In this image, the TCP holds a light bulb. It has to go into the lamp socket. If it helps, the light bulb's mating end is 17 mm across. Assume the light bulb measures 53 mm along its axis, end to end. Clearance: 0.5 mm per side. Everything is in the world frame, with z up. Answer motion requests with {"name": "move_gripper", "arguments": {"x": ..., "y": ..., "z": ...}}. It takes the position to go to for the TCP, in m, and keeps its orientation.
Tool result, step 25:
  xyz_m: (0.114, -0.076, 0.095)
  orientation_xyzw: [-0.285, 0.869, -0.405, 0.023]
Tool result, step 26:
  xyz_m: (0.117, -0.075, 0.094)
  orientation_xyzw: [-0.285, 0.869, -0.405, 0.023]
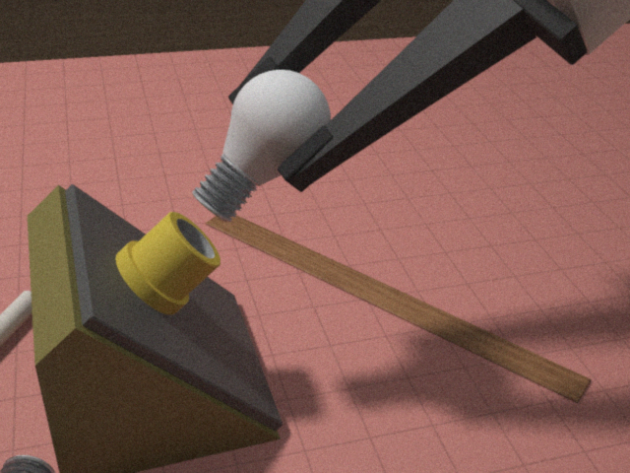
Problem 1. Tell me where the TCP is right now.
(0.117, -0.075, 0.094)

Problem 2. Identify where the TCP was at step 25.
(0.114, -0.076, 0.095)
